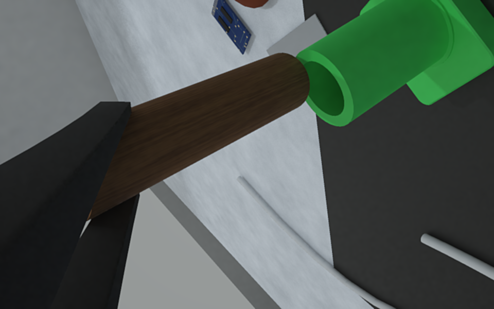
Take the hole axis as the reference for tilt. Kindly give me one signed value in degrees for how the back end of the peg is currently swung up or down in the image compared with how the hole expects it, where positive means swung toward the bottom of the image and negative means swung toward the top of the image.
-4°

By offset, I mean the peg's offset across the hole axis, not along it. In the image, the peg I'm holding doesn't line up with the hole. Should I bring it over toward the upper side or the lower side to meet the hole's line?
lower

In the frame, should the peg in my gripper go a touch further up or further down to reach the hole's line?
down

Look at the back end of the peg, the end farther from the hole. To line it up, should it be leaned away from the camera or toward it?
Away

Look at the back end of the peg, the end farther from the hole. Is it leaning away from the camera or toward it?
Toward it

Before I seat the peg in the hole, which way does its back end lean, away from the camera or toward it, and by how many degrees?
Toward the camera, by 27 degrees.

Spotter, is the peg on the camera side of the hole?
No

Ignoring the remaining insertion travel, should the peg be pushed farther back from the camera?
No.
